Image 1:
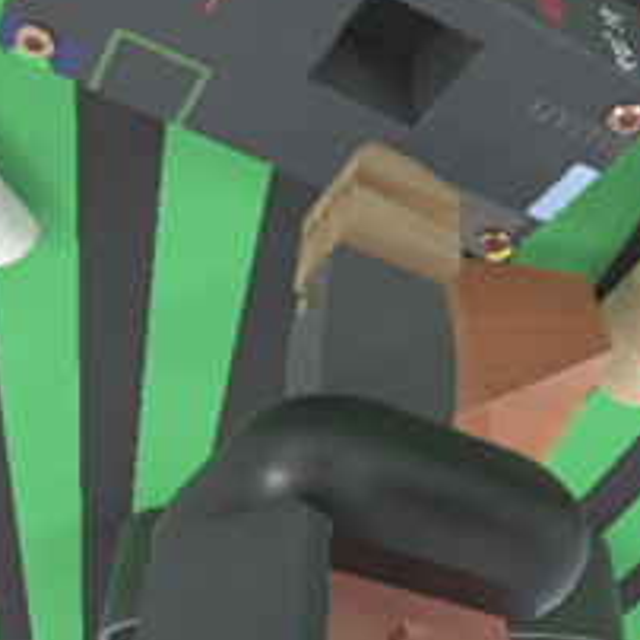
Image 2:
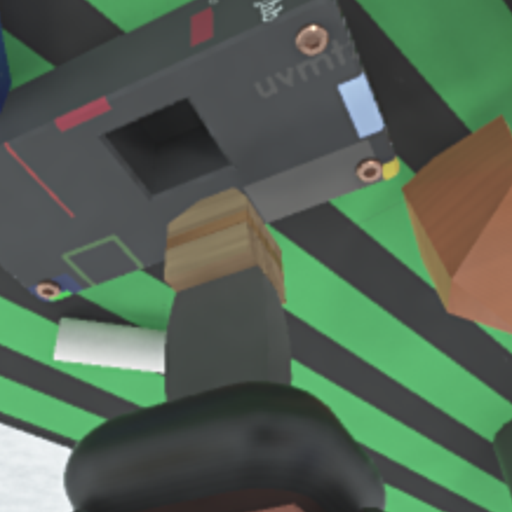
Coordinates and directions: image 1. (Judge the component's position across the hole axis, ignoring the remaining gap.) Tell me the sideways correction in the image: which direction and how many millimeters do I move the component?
Right, 1.7 mm
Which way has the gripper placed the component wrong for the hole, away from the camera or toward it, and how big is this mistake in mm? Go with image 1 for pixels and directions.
Away from the camera, 13.3 mm.
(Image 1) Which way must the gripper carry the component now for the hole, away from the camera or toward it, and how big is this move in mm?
Toward the camera, 13.3 mm.
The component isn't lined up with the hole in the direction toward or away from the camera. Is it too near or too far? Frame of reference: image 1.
Too far
